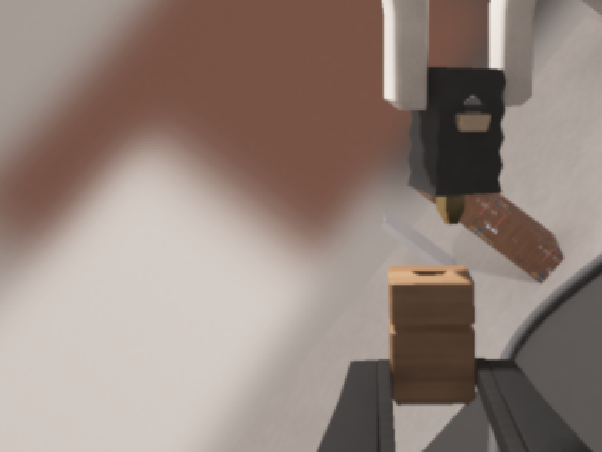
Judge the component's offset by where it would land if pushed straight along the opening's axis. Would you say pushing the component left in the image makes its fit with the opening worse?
No
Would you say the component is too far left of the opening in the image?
No
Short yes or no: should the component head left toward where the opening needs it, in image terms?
Yes
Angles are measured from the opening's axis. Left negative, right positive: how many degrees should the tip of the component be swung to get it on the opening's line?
3°
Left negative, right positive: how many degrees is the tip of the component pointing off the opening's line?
-3°
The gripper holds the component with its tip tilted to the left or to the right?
The tip is tilted to the left.
